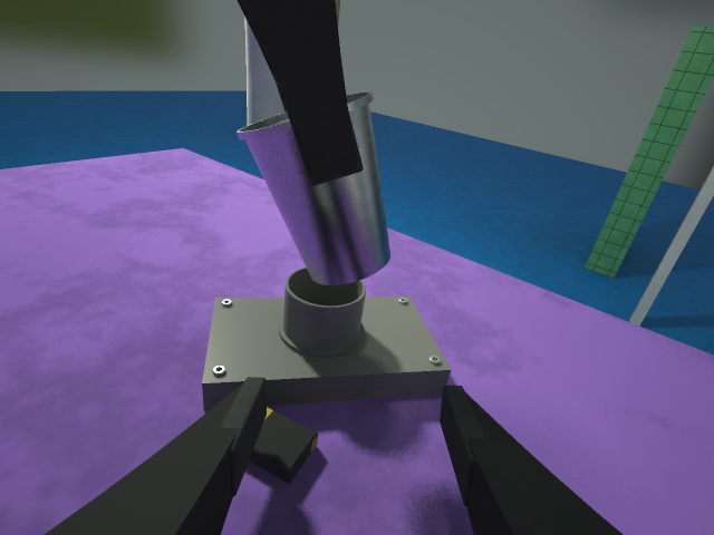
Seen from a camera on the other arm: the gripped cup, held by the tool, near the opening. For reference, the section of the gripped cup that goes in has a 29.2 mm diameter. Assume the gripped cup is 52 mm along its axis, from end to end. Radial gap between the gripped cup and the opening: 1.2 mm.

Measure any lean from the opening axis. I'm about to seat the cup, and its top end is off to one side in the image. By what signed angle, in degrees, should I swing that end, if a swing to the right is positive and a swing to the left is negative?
22°
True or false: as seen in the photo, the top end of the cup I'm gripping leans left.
True
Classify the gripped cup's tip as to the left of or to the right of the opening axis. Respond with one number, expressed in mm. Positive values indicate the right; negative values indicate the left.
8.1
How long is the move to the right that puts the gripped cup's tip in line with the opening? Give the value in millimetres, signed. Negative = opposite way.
-8.1
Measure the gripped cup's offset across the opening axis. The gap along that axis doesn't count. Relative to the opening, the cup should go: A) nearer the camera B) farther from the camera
B
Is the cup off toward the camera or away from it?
toward
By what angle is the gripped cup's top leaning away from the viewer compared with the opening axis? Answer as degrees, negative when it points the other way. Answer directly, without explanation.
2
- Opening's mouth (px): (326, 284)
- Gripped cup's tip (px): (350, 263)
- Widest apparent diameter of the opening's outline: 75 px
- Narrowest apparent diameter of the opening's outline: 39 px
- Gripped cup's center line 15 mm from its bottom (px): (338, 224)
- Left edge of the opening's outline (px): (288, 280)
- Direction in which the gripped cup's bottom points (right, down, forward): [0.25, 0.86, 0.44]
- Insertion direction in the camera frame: [-0.13, 0.87, 0.48]
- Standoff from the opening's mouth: 22.4 mm
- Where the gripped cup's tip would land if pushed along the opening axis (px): (343, 315)
